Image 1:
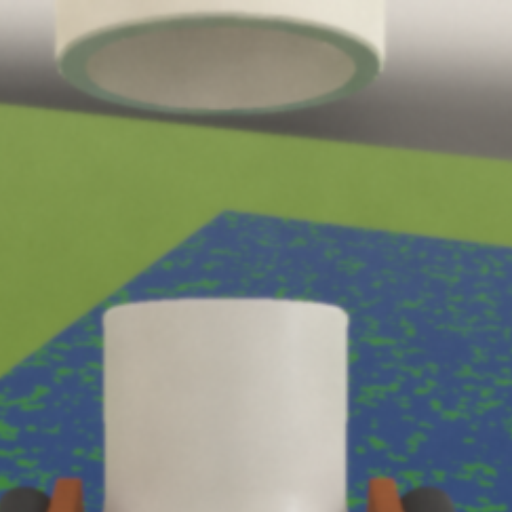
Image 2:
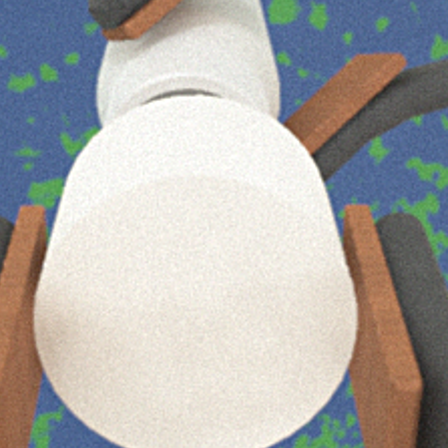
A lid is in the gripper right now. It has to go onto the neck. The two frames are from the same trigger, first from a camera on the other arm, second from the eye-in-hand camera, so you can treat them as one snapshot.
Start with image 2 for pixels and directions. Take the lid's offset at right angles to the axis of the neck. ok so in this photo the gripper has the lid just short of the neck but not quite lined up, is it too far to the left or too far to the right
too far to the right
